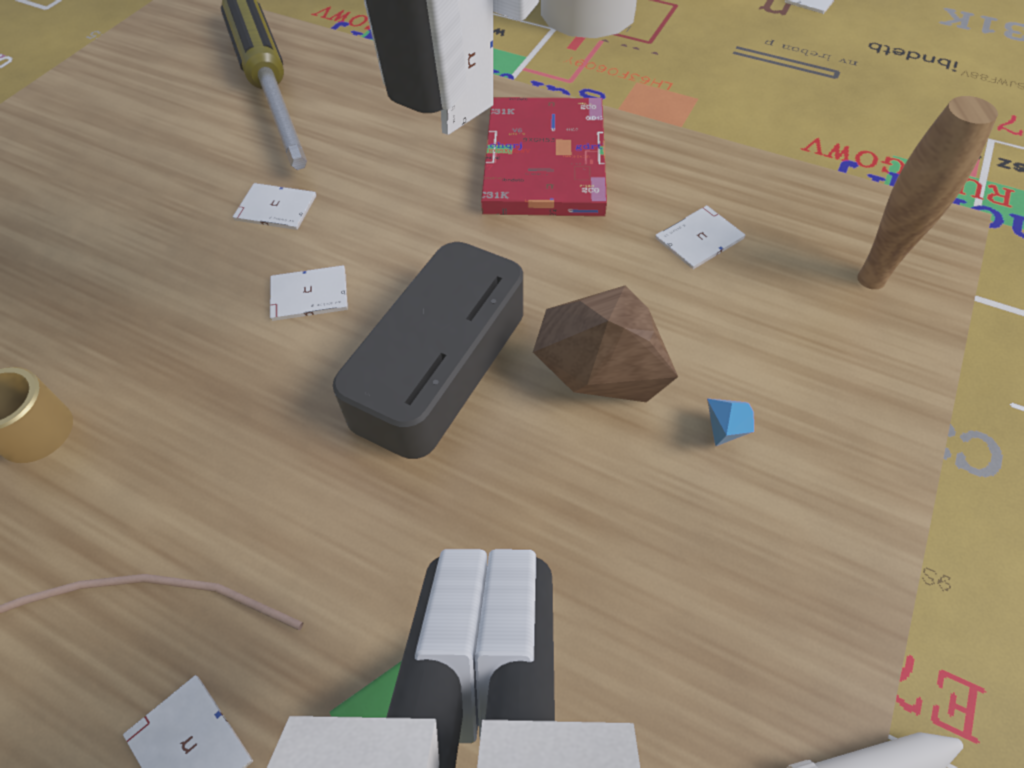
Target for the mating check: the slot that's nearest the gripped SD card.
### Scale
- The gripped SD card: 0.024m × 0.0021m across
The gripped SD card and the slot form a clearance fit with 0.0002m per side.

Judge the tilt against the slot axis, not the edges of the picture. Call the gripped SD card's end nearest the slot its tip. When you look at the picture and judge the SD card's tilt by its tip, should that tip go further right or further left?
The tip should go further right.
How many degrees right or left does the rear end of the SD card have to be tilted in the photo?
2.5° left.
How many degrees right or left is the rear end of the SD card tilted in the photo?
2.5° right.
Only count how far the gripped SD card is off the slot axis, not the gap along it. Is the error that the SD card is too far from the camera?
No
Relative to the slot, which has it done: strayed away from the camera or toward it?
toward
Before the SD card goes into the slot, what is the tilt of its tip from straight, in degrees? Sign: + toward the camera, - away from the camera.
+12.2°
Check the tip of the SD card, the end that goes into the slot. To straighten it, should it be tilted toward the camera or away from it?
Away from it
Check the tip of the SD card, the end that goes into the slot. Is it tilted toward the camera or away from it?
Toward the camera
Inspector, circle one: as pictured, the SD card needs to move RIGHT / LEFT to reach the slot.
Right
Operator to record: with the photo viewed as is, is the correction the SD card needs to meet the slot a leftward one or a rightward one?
Rightward
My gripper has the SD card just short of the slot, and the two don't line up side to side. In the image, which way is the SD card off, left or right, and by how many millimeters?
Left, 1 mm
